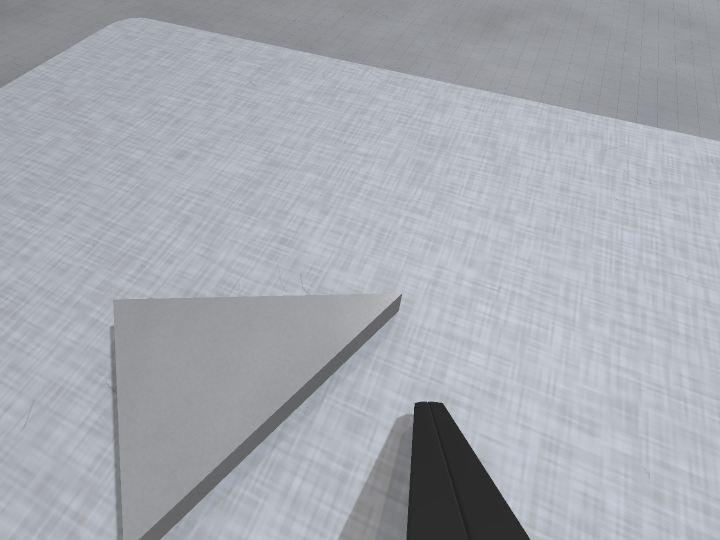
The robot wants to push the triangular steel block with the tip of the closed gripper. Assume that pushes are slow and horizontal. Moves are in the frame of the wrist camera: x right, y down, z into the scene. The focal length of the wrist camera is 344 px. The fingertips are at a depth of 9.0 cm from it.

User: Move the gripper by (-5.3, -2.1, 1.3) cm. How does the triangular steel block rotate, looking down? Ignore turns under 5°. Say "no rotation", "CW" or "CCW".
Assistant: CCW
